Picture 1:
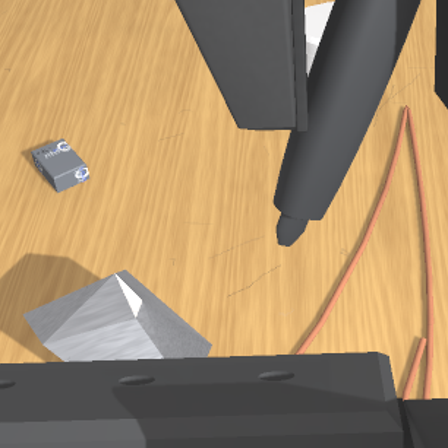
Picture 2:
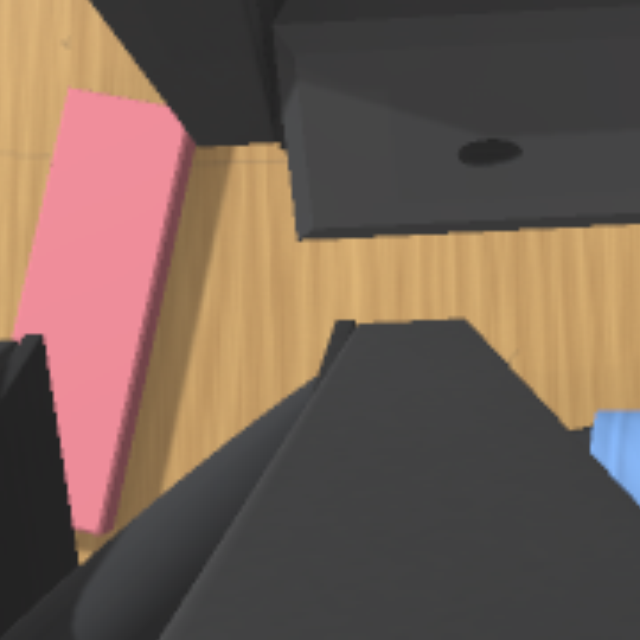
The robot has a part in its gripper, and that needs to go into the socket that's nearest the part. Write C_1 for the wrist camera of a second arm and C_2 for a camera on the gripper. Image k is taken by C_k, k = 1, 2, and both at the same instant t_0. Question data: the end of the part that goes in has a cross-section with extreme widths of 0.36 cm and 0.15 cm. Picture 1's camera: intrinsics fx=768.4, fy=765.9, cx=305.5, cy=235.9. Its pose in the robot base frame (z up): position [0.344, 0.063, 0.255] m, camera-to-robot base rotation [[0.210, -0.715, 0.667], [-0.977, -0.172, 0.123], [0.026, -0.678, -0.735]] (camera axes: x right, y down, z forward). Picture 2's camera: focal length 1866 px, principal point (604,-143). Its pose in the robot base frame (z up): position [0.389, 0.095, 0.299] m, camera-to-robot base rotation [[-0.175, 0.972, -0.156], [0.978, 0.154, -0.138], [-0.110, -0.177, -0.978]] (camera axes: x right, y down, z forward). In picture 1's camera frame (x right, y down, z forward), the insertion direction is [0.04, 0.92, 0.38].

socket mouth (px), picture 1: (276,376)
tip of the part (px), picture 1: (284,244)
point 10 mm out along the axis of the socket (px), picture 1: (271,297)
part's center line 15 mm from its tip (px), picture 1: (331,123)
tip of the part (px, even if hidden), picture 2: (450,329)
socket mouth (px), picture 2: (490,153)
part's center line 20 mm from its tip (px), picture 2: (252,512)
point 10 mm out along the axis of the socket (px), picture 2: (476,222)
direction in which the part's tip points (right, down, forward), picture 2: [0.40, -0.21, 0.89]
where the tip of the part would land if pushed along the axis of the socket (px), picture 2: (473,219)
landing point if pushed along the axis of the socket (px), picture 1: (290,355)
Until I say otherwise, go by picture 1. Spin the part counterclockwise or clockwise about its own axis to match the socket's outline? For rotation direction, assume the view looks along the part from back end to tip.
clockwise
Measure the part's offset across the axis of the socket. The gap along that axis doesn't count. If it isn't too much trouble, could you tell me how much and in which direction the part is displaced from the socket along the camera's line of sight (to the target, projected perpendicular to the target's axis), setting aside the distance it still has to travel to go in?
4.4 mm away from the camera
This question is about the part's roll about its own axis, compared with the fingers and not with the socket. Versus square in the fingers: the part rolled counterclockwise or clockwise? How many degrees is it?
25° counterclockwise
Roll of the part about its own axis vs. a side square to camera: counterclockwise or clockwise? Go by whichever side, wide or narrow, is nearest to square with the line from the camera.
counterclockwise
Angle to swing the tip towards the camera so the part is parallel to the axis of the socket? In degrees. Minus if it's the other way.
4
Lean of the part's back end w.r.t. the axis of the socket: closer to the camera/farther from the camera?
closer
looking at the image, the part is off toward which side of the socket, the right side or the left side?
the right side
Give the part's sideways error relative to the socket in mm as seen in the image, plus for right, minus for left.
+1.7 mm
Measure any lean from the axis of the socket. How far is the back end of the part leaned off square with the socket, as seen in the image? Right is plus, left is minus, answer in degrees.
22°
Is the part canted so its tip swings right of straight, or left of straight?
Left
